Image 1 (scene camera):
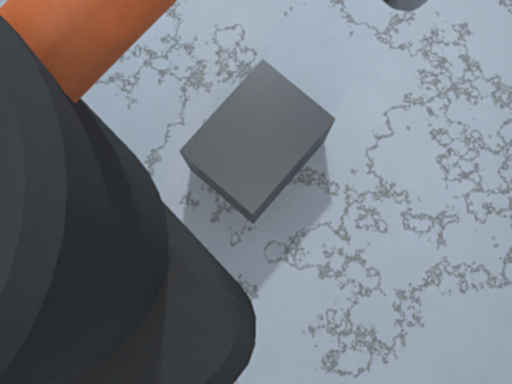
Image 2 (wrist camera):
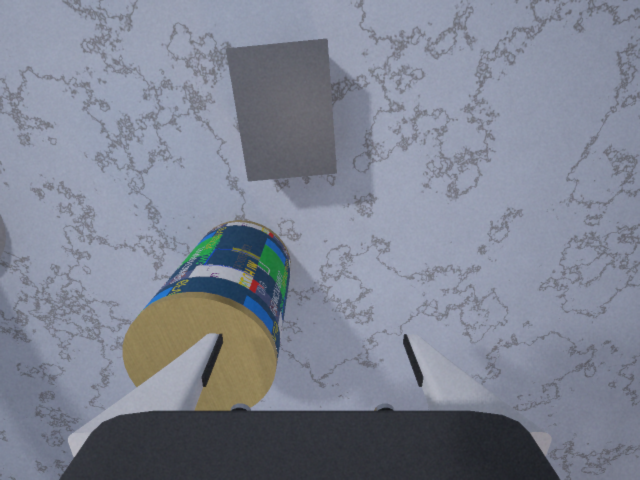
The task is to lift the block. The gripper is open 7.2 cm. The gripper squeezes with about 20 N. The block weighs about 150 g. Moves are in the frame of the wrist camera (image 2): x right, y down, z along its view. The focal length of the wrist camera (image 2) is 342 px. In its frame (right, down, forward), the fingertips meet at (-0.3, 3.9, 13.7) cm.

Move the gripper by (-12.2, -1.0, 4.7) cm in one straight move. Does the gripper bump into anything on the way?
Yes.

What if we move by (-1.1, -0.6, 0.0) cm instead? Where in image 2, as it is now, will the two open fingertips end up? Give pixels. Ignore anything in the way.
(195, 321) and (375, 322)

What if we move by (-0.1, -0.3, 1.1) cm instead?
(228, 323) and (395, 324)
